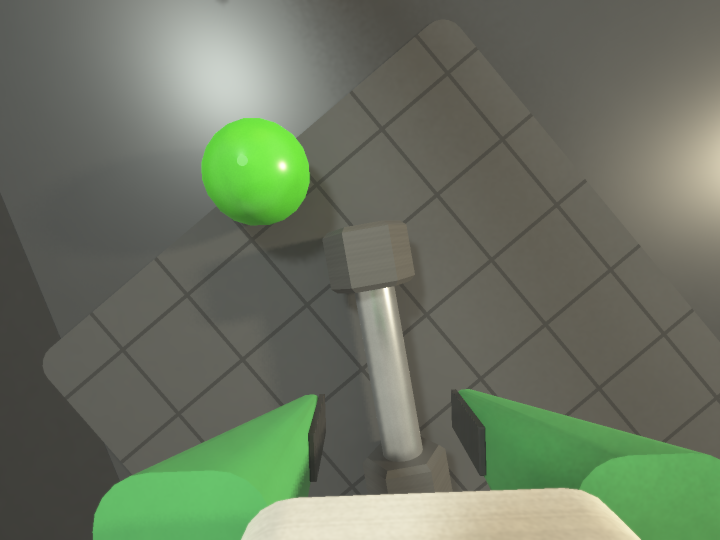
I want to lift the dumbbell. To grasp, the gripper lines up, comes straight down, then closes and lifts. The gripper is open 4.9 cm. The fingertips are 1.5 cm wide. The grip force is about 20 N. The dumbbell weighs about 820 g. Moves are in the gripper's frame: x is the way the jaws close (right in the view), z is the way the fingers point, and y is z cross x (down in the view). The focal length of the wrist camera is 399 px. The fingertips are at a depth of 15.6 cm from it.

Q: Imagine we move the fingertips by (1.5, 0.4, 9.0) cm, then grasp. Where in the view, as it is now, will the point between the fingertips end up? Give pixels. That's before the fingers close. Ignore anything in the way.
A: (401, 360)

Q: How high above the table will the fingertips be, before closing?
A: 1.4 cm

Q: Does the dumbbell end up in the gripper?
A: Yes.

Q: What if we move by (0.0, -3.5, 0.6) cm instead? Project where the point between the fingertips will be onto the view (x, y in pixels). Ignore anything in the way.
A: (384, 318)

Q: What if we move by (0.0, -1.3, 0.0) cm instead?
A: (387, 378)

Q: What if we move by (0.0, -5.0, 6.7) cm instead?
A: (376, 275)

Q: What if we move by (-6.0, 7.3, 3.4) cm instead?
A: (261, 539)

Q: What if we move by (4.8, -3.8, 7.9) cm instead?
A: (457, 292)

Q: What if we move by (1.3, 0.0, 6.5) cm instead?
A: (402, 365)

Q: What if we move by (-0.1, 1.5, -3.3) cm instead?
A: (394, 497)
